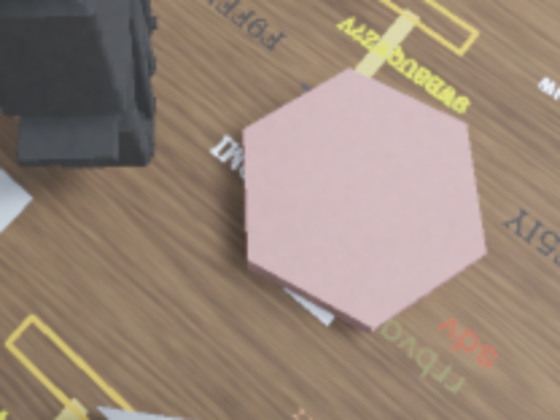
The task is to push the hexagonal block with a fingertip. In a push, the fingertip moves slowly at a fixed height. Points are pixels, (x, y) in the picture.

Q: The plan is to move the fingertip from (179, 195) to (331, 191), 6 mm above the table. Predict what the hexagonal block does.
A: It slides along with almost no turn.
